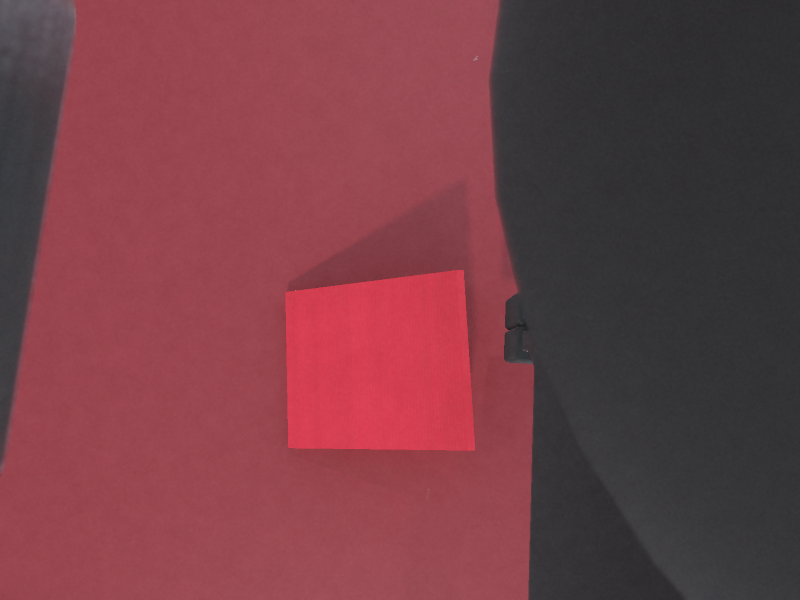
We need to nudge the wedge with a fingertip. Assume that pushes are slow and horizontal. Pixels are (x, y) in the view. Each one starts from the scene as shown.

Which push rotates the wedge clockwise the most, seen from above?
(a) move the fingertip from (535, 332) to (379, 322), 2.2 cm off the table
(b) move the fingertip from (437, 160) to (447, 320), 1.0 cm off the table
(b)

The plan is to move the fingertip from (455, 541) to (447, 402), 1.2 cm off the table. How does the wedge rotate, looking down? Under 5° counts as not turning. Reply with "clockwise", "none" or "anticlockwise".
anticlockwise

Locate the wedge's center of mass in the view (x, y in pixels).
(396, 362)
